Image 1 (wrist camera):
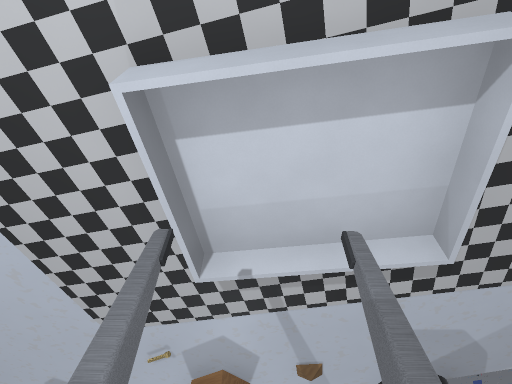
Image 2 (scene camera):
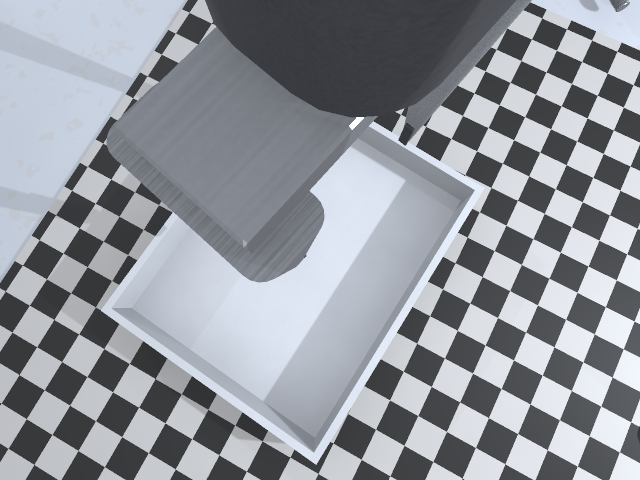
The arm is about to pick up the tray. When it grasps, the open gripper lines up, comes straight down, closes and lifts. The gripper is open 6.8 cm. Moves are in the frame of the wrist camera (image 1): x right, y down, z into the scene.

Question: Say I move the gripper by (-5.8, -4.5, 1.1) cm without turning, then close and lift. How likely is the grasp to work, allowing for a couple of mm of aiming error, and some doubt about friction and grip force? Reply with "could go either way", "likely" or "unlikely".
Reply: unlikely
